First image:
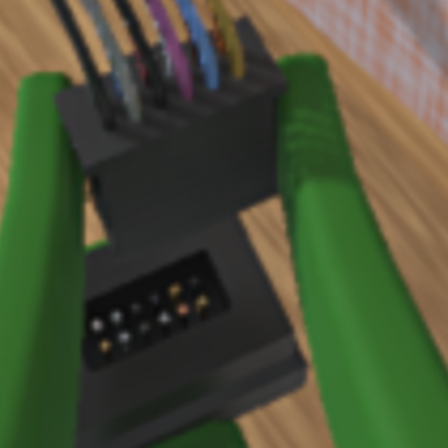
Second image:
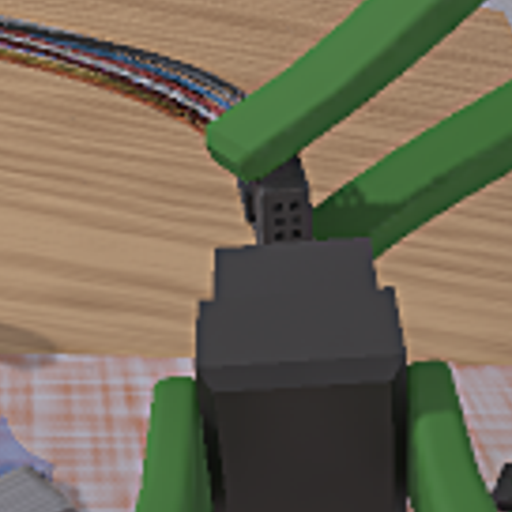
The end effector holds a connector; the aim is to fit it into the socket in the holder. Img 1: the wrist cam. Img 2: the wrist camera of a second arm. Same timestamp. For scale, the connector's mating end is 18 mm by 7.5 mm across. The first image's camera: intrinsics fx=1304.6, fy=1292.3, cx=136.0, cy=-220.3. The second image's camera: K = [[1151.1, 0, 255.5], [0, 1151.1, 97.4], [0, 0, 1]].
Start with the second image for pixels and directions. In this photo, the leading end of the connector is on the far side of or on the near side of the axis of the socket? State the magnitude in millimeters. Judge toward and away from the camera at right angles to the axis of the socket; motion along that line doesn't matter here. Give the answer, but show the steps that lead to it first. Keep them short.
The second image: leading end at (288,241), socket at (298,337)
The first image: leading end at (187,199), socket at (149,309)
Let g be the gap along the axis, d the offset away from the second image's camera, and s the offset to the right in the second image
s ≈ -0.5 mm
In the second image it looks 13.9 mm out along the axis: 0.65 g - 0.76 d = 13.9
In the first image it looks 5.6 mm across the axis (right is positive): 0.97 d + 0.24 s = 5.6
Solving: g = 28.3 mm, d = 5.9 mm
So: Far side, 5.9 mm

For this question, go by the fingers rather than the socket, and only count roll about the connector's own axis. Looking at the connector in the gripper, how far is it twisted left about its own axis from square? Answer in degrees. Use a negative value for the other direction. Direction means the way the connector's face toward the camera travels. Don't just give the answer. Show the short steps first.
Across its leading end, its midline runs from (263,245) to (313,238)
Square in the fingers, that would run from (265,252) to (311,231)
So it's rolled about 20° right
So: -20

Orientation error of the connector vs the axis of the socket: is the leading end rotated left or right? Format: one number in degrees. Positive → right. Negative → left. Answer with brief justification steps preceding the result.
Leading end at (288,241)
10 mm back along its center line: (278,204)
If it were straight, that would be at (286,203)
The difference has a component of 8.1 px left
At about 6.42 px/mm, that's 8.1 / 6.42 = 1.3 mm
Its back end leans asin(1.3 / 10) = 7° that way, so its leading end points right
So: 7

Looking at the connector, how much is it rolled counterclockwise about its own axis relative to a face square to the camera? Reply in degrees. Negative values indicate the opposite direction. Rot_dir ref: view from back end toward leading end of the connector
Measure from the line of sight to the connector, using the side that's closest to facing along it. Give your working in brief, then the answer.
Across its leading end, its midline runs from (263,245) to (313,238)
Square to the camera, that would run from (264,248) to (313,234)
So it's rolled about 10° counterclockwise
So: 10

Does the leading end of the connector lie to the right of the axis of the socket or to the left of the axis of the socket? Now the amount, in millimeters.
Left, 0.5 mm

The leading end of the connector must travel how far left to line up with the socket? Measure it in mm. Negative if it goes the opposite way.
-0.5
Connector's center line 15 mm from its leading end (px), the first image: (175,124)
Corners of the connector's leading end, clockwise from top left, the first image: (92,204), (251,134), (284,195), (119,268)
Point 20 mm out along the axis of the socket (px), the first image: (140,253)
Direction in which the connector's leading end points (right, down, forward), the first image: [0.10, 0.70, 0.71]
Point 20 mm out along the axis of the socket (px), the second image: (292,241)
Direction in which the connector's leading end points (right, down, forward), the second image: [0.14, 0.47, -0.87]
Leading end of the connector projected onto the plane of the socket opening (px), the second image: (297,373)
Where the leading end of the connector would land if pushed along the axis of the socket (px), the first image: (193,284)

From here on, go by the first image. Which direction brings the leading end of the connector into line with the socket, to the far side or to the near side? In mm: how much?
Near side, 2.2 mm
